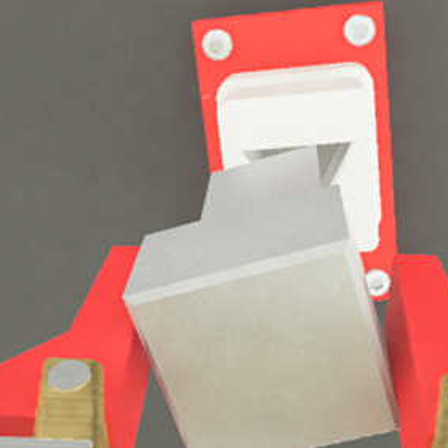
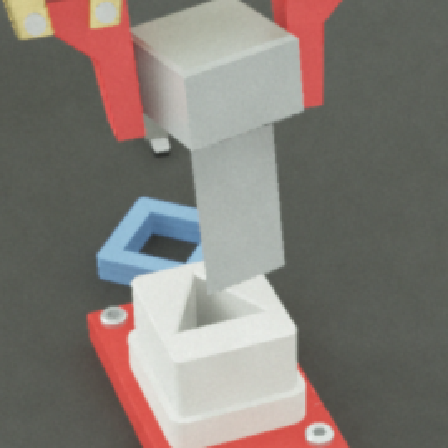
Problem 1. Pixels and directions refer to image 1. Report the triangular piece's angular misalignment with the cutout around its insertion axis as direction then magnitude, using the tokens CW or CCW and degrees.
CCW 10.8
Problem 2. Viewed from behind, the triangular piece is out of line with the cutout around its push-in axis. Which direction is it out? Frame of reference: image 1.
Counterclockwise
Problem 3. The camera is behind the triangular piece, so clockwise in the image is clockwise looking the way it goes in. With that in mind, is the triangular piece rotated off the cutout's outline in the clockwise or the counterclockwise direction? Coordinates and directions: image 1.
It's rotated off in the counterclockwise direction.
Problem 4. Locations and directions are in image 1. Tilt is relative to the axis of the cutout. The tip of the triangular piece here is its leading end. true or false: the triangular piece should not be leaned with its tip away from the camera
false
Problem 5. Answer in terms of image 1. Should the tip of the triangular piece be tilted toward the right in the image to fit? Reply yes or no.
yes
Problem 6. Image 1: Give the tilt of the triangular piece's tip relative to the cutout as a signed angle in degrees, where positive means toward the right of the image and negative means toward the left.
-2.6°
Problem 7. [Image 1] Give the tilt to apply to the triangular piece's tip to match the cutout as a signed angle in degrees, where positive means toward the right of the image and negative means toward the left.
+2.6°
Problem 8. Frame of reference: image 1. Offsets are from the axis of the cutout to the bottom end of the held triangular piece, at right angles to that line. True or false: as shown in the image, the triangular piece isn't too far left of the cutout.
False
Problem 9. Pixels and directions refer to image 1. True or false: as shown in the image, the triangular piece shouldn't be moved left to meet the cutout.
True
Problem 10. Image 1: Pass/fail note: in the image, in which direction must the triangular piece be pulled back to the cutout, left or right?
Right
